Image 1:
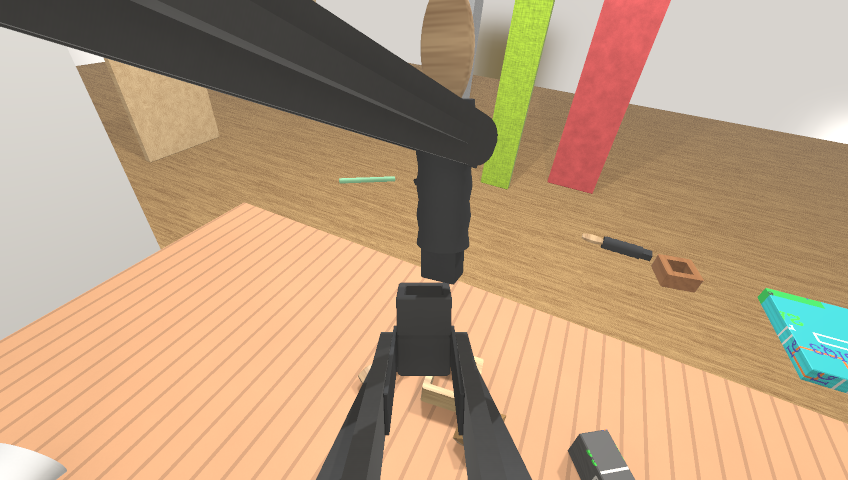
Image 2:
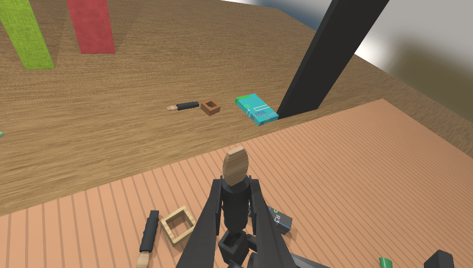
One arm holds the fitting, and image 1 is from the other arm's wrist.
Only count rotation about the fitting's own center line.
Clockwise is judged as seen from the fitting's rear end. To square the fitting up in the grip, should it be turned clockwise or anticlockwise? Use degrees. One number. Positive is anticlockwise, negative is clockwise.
-31
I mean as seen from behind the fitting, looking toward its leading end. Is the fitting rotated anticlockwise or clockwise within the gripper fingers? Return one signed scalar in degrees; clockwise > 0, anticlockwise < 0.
-31
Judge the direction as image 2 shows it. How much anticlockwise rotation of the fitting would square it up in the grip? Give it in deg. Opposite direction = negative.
-31
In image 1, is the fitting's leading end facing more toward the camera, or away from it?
away
